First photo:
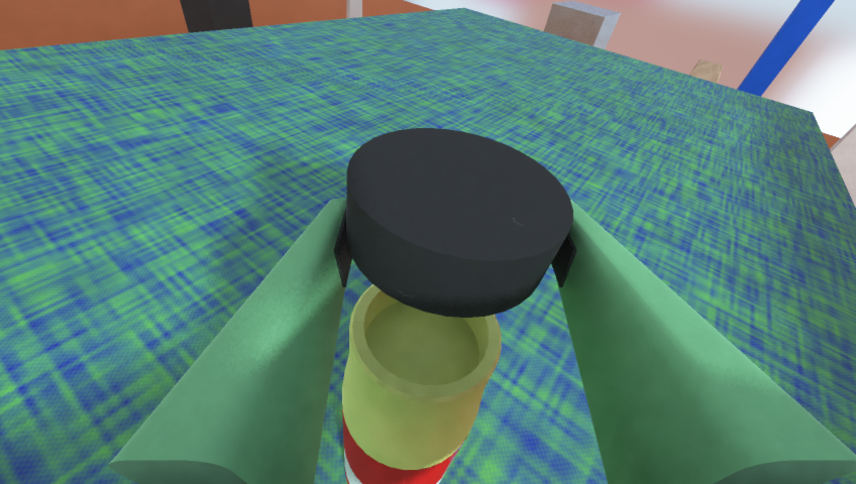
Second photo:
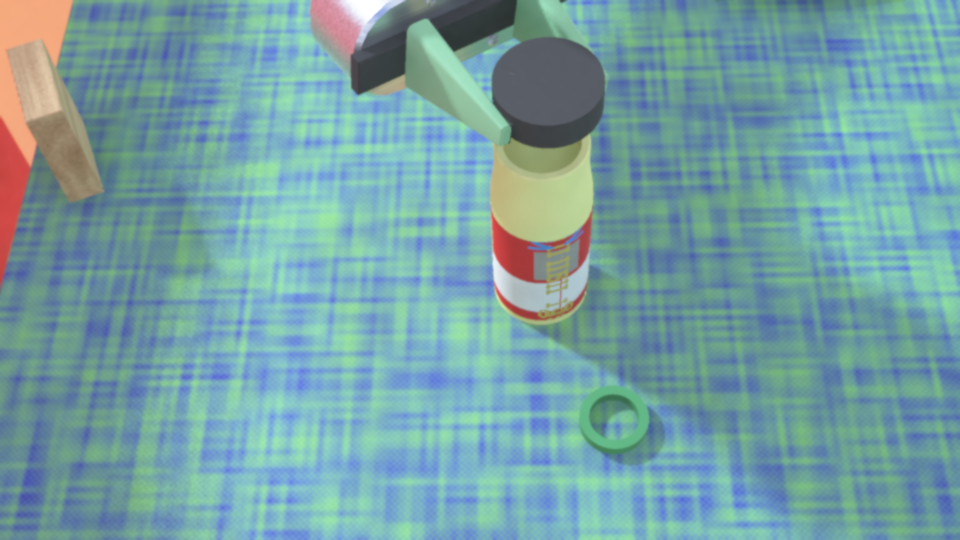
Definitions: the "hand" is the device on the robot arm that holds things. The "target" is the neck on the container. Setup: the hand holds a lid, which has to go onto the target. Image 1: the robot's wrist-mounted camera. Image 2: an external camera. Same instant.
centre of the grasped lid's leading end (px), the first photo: (447, 236)
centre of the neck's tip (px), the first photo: (427, 324)
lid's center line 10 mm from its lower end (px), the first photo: (457, 199)
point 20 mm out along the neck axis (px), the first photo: (440, 272)
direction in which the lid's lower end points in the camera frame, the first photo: [-0.16, 0.73, 0.66]
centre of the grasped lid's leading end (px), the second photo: (548, 104)
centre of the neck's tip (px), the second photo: (541, 140)
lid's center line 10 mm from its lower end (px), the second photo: (548, 87)
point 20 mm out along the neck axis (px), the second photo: (542, 109)
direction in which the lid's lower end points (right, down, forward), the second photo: [0.05, 0.51, 0.86]
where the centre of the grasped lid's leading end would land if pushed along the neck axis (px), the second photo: (547, 147)
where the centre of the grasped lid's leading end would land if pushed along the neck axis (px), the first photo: (428, 311)

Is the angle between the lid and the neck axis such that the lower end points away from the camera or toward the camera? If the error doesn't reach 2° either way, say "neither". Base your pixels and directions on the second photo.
neither

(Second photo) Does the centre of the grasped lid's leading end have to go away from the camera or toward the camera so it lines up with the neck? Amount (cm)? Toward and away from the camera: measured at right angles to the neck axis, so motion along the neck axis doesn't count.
0.35 cm away

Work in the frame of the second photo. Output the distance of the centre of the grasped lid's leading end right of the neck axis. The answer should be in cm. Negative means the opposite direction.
+0.23

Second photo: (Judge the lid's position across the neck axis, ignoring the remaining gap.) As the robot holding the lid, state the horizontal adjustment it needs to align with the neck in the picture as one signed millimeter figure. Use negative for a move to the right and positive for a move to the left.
+2.3 mm

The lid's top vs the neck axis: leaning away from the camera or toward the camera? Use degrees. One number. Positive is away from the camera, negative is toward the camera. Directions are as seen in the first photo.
+0.4

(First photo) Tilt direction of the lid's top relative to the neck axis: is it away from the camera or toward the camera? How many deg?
0.4° away
